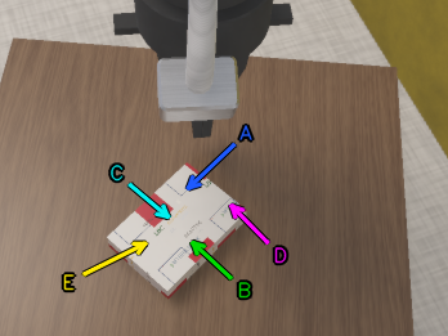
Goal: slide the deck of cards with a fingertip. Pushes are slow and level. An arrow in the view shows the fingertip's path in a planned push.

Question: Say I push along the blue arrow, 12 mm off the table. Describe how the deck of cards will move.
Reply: It slides, and turns counterclockwise by about 10° (seen from above).
